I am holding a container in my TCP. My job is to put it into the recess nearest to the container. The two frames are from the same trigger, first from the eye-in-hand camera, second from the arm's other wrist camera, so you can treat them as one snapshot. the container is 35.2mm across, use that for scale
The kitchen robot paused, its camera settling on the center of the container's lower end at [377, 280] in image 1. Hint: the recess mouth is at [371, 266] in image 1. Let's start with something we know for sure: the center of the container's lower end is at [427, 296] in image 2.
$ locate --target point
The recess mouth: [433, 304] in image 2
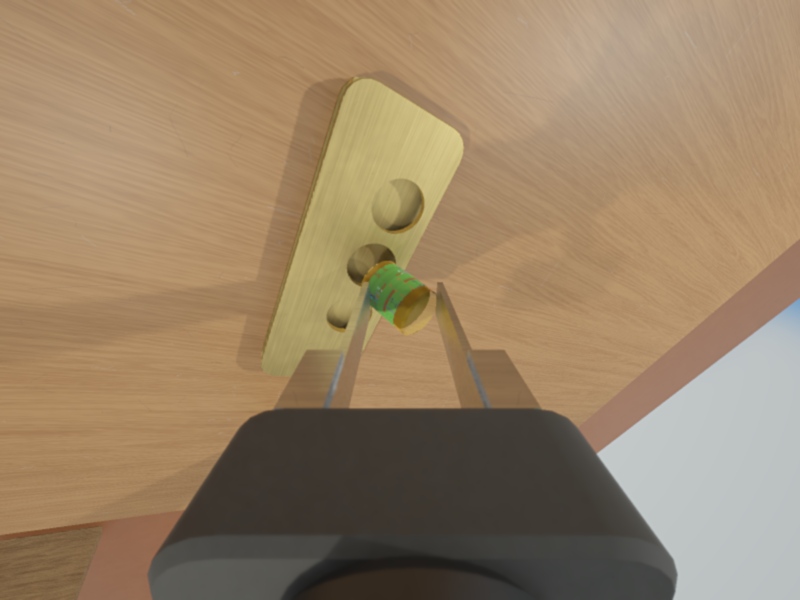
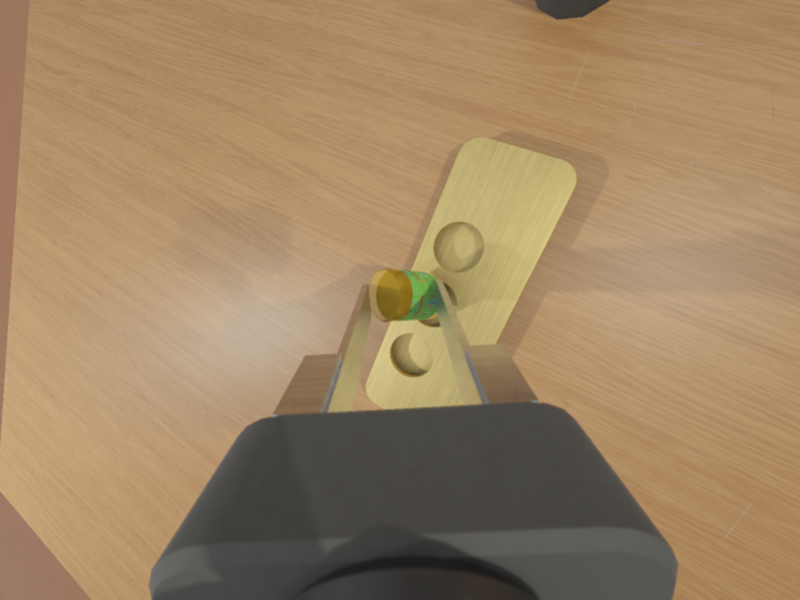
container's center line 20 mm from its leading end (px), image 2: [410, 295]
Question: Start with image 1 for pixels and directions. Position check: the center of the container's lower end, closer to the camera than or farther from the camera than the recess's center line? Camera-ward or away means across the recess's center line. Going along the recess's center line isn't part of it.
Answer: farther
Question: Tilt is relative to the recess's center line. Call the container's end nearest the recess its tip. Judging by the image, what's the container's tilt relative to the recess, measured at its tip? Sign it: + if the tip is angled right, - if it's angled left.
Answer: -21°
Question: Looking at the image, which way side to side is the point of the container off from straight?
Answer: Left
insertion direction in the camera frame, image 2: [0.33, -0.11, 0.94]
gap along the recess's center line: 9 mm
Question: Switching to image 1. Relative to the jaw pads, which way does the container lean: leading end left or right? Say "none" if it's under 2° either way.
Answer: left
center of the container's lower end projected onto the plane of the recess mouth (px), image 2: [430, 294]
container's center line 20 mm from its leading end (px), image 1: [395, 294]
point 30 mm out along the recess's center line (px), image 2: [423, 309]
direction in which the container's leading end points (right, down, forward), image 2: [0.70, 0.00, 0.71]
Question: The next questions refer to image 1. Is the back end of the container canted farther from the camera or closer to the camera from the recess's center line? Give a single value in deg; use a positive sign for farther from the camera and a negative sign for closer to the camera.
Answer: 15
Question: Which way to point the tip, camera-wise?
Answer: Away from the camera.
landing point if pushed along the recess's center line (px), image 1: [374, 274]
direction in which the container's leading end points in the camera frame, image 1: [-0.68, -0.54, 0.50]
